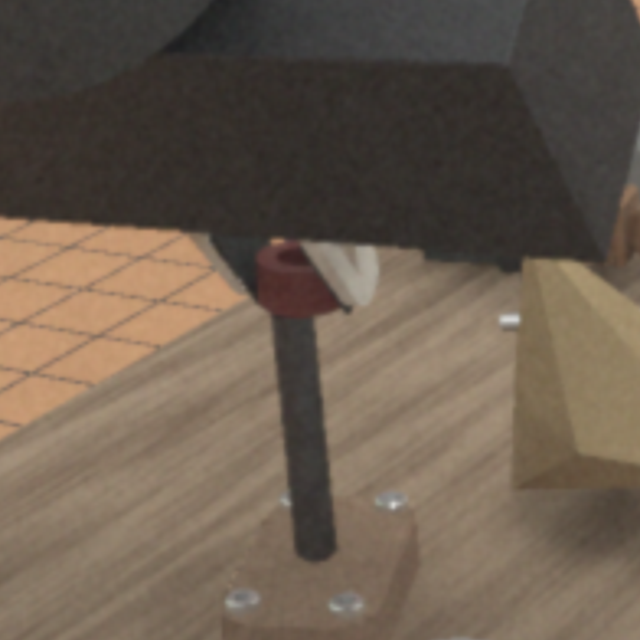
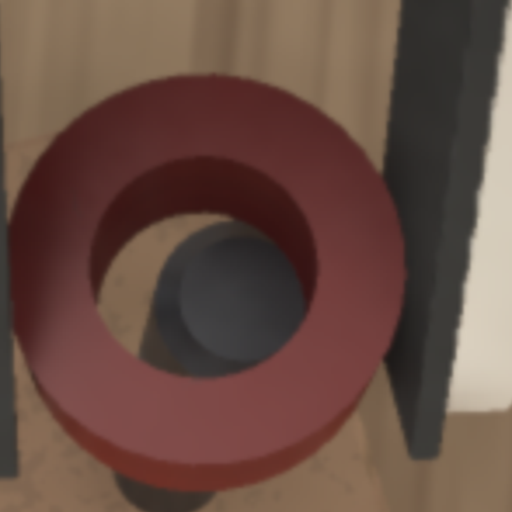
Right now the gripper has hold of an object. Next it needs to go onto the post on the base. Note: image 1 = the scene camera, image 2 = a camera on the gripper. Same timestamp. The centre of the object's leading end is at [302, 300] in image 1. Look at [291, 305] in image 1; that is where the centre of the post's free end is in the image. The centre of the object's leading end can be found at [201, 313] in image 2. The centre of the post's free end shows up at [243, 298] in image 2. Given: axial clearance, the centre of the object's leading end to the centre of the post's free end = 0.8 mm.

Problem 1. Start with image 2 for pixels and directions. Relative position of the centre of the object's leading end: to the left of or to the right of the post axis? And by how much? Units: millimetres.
2.1 mm left
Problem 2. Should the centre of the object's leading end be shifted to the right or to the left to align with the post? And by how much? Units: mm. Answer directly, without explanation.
2.1 mm right
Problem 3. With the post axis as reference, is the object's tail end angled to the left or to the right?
left
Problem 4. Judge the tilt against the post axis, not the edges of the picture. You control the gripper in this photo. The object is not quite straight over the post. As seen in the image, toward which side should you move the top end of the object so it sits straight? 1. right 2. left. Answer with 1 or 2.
1
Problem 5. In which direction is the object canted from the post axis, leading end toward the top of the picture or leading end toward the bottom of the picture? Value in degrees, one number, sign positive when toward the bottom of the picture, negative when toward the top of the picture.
0
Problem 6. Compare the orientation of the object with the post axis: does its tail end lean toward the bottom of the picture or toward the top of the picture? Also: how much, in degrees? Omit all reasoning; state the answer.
0°
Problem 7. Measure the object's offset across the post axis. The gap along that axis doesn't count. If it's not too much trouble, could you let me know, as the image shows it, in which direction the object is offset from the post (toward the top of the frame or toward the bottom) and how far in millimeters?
Toward the bottom of the frame, 1.0 mm
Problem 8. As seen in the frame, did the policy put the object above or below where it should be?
Below
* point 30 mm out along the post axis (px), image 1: [275, 152]
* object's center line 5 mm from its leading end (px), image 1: [302, 275]
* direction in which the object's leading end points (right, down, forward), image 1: [0.05, 0.95, 0.30]
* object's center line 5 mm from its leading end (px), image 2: [202, 288]
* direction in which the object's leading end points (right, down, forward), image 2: [0.01, 0.12, 0.99]
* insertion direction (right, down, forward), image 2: [-0.07, 0.12, 0.99]
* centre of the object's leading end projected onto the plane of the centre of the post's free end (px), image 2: [199, 317]
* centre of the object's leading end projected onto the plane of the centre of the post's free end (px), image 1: [303, 304]
